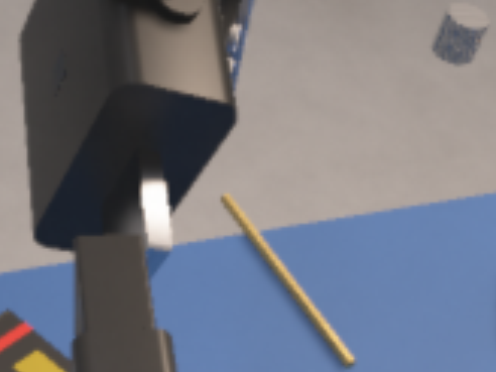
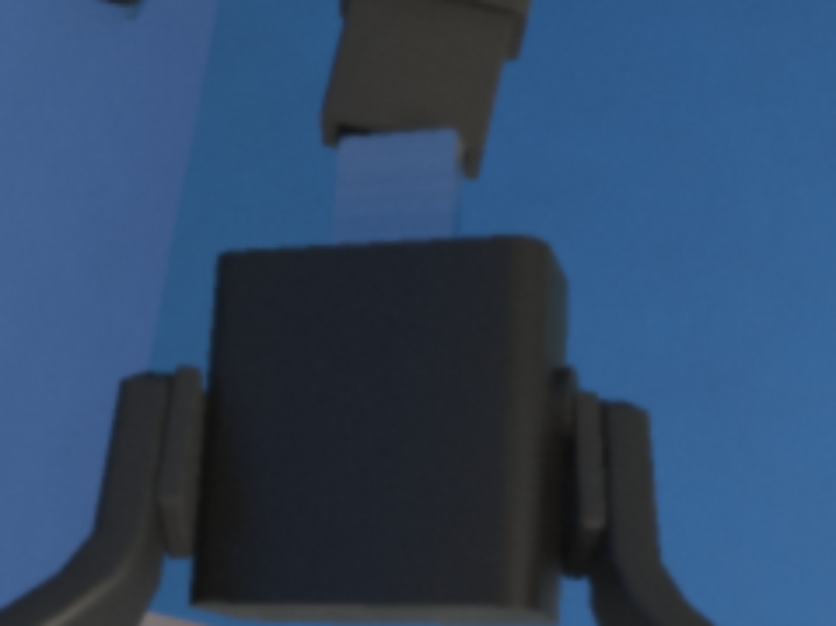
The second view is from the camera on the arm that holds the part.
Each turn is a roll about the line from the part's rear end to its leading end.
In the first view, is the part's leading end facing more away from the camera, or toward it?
Toward
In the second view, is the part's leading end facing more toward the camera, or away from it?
Away
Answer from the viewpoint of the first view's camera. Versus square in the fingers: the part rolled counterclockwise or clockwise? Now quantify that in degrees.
19° clockwise
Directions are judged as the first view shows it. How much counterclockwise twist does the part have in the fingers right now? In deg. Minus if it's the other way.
-19
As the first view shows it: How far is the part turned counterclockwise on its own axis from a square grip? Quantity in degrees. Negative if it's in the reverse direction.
-19
